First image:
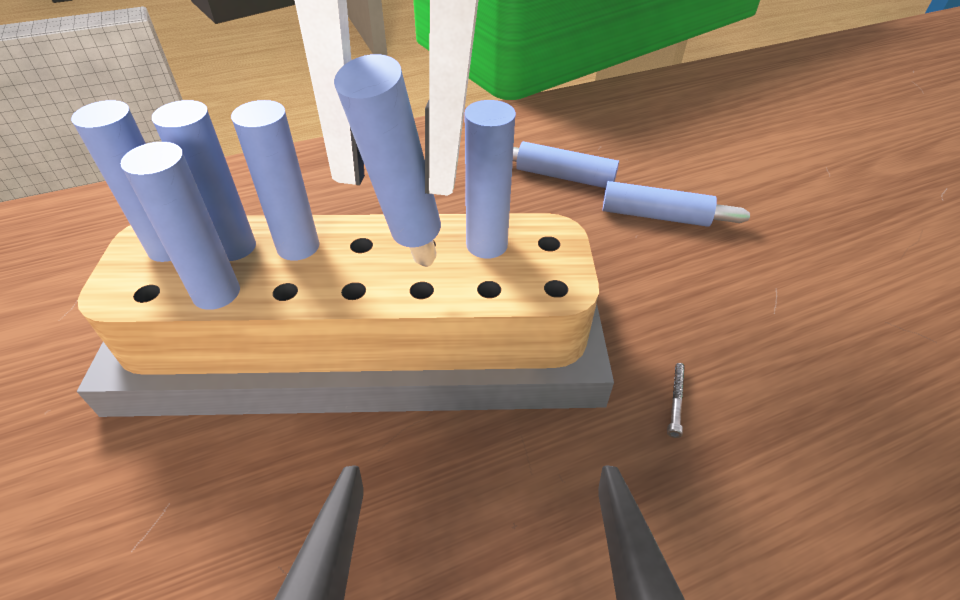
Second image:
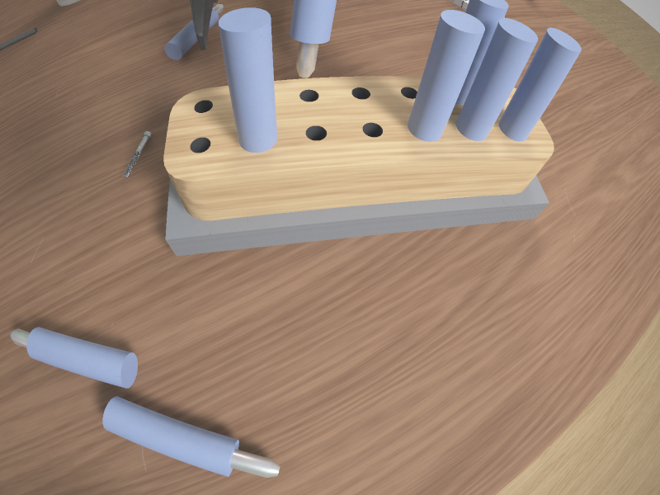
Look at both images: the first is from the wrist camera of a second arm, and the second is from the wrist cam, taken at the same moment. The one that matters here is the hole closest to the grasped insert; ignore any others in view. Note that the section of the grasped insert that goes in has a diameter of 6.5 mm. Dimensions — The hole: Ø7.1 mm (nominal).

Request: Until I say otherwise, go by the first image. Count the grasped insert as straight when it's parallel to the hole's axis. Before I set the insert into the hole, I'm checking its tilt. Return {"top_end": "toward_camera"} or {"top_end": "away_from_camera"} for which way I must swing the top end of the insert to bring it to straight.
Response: {"top_end": "away_from_camera"}

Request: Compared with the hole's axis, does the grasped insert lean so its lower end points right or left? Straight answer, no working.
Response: right

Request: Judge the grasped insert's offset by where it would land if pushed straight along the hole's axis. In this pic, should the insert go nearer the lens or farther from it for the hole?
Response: Nearer

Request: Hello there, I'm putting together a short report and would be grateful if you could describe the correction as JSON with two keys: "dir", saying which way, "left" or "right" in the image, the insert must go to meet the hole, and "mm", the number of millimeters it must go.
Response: {"dir": "left", "mm": 2.2}
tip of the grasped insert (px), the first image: [427, 261]
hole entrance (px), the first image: [421, 290]
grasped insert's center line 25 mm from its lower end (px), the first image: [407, 200]
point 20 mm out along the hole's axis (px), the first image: [416, 237]
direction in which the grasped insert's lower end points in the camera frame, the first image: [0.10, 0.53, 0.84]
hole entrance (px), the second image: [309, 95]
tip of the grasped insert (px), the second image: [304, 75]
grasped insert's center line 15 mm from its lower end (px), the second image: [309, 36]
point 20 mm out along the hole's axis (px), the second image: [310, 51]
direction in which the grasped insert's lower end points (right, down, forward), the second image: [-0.14, 0.60, 0.79]
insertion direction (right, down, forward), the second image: [-0.05, 0.44, 0.90]
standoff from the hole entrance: 10.3 mm
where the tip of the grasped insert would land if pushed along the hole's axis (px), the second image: [303, 97]
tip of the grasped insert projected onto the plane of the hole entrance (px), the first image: [429, 287]
